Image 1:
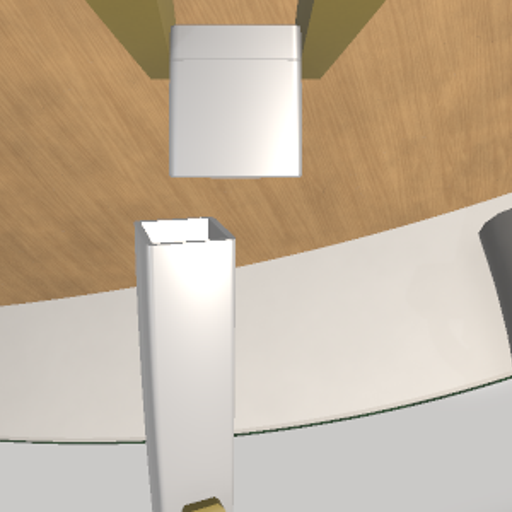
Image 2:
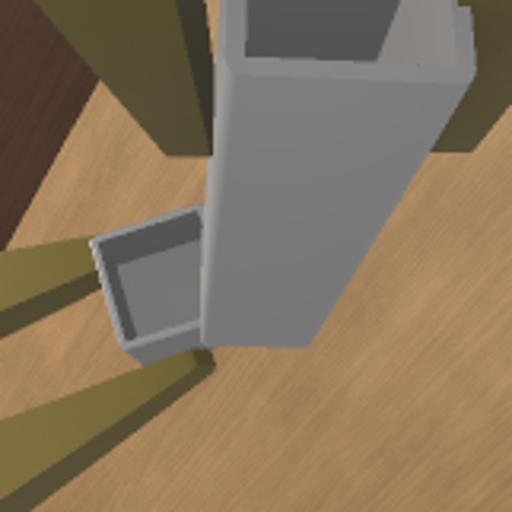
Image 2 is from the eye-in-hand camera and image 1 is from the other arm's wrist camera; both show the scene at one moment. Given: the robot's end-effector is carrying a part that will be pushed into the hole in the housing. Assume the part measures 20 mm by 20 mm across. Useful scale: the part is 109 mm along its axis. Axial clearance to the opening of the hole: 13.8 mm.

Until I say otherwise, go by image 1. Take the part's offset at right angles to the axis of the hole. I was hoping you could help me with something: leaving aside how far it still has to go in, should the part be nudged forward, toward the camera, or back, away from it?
forward

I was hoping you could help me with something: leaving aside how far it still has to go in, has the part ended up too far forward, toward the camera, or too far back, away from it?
back

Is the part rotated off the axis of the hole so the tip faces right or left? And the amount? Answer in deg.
0°

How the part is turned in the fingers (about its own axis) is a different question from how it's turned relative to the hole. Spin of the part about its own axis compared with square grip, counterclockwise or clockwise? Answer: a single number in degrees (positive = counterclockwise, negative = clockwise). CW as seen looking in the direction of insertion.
0

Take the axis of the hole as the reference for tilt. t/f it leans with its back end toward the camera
false

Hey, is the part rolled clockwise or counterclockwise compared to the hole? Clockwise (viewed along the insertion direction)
clockwise

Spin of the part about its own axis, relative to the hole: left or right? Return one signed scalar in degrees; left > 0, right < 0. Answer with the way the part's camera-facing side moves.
-18
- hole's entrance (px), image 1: (235, 174)
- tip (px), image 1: (182, 229)
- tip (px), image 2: (256, 292)
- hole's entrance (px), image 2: (161, 275)
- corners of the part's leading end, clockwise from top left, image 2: (201, 237), (311, 240), (312, 348), (199, 345)
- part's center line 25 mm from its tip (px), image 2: (267, 254)
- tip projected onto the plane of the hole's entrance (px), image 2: (260, 307)
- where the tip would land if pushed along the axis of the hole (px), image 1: (182, 170)

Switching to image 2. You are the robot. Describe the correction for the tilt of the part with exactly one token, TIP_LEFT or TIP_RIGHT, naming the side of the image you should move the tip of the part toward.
TIP_RIGHT

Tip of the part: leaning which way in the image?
Left
